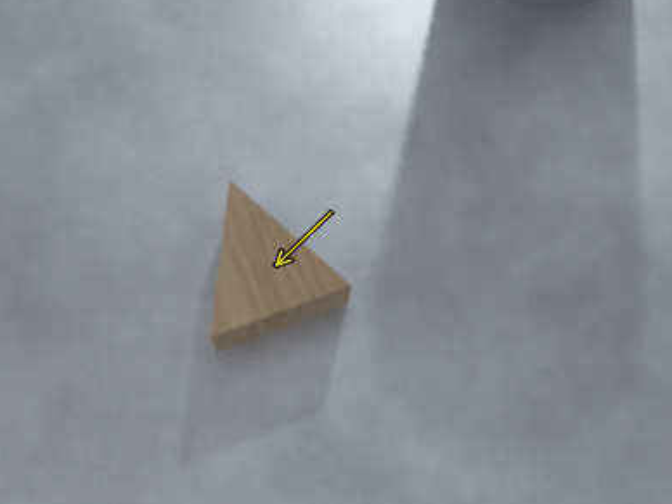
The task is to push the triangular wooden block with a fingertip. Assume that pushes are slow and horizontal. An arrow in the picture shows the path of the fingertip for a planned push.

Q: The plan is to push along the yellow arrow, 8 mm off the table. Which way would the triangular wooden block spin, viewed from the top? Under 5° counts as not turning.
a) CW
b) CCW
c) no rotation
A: c
